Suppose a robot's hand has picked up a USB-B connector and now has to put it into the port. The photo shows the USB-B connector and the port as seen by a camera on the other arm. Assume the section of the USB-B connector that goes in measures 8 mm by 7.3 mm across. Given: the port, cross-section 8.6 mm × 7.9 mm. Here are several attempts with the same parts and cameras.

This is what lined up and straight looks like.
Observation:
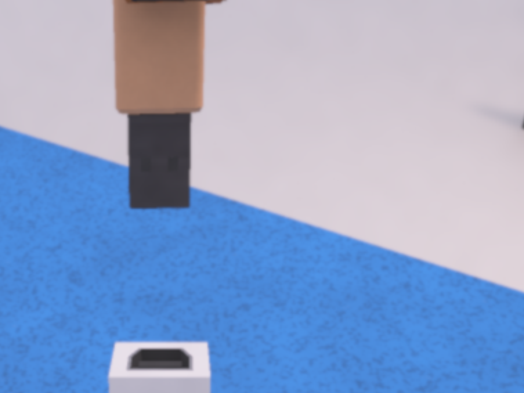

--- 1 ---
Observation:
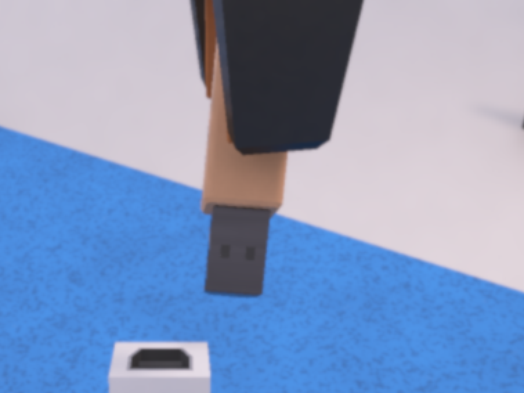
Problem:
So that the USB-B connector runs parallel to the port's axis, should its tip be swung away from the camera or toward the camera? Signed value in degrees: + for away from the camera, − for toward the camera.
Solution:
21
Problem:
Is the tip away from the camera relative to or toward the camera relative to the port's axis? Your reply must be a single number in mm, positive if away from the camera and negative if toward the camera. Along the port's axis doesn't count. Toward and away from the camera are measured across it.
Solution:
2.4
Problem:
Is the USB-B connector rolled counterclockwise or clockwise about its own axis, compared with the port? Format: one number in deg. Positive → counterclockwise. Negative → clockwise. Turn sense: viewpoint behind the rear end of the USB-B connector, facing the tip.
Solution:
0
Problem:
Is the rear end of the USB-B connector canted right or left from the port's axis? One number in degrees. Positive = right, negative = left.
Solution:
4
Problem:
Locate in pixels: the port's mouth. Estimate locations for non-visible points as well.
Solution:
[160, 359]
